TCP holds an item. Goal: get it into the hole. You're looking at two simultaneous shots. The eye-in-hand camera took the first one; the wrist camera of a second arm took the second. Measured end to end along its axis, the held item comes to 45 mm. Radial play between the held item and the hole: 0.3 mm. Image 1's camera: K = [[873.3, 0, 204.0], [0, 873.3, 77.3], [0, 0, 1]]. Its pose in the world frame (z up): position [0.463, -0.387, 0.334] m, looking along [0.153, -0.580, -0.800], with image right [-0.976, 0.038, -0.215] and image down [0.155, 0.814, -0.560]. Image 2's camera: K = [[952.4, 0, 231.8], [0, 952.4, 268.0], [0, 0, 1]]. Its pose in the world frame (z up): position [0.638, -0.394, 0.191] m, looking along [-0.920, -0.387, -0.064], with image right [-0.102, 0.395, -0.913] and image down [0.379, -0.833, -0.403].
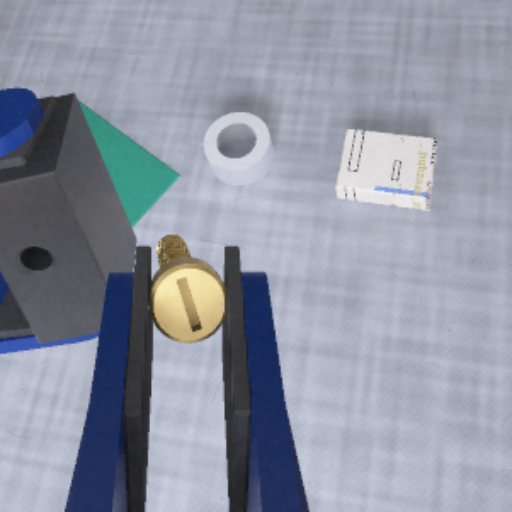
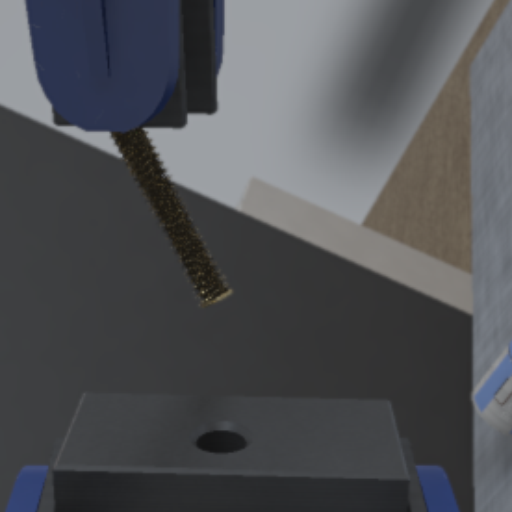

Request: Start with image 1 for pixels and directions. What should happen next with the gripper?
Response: Swing the item's back end 32.8 degrees away from the viewer, pivoting on its tip. Shift the item 26.4 mm to the left and 15.1 mm away from the viewer. Then push it straight in.
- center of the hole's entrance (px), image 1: (35, 261)
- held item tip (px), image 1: (171, 249)
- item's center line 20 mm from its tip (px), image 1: (178, 269)
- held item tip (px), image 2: (217, 300)
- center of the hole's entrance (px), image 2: (221, 436)
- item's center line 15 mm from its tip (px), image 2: (173, 217)
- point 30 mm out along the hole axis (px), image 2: (221, 218)
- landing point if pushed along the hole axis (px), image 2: (217, 342)
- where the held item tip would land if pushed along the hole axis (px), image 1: (172, 224)
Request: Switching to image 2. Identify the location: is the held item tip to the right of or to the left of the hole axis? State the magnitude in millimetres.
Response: 0.6 mm left
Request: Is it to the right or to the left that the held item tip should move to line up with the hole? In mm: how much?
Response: 0.6 mm right
